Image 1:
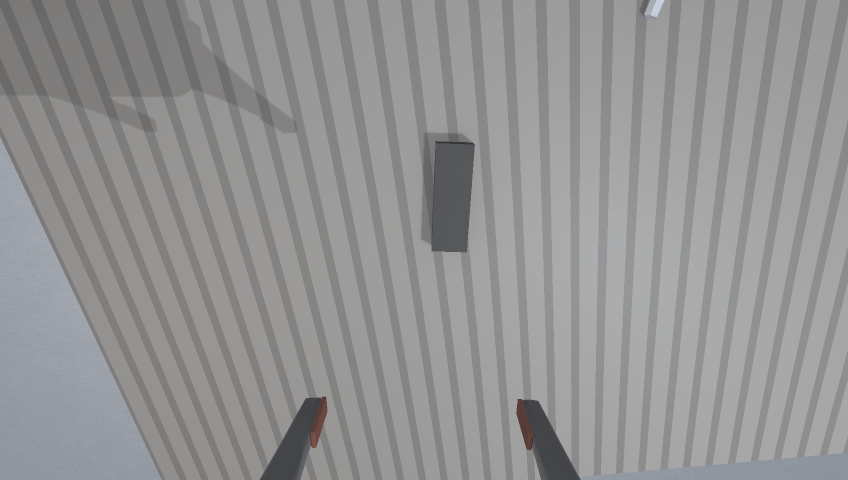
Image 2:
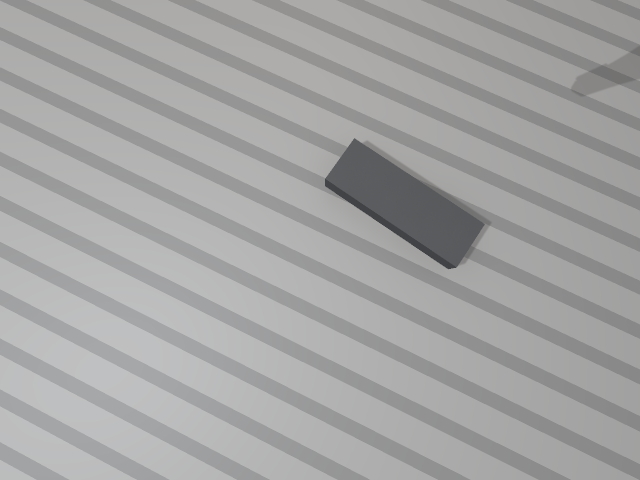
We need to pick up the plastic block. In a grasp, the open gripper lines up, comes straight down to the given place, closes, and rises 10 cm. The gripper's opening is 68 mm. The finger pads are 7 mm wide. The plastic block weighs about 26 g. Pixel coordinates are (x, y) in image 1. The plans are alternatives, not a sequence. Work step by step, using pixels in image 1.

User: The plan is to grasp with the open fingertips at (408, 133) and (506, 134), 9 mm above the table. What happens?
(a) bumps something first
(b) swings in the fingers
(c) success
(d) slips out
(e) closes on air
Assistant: Way in: clear.
Between the pads: nothing. They close 2 mm to the side of it.
Answer: e

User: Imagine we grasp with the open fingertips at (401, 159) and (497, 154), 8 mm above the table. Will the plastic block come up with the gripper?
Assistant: Way in: clear.
The fingers overlap it by 6 mm from their tips.
Width at the pads: 26 mm
Once gripped, the pads press on it head-on.
Weight: about 26 g
Center of mass: (451, 198), 30 mm horizontally from the middle of where it's gripped
The pads can hold that.
Answer: Yes
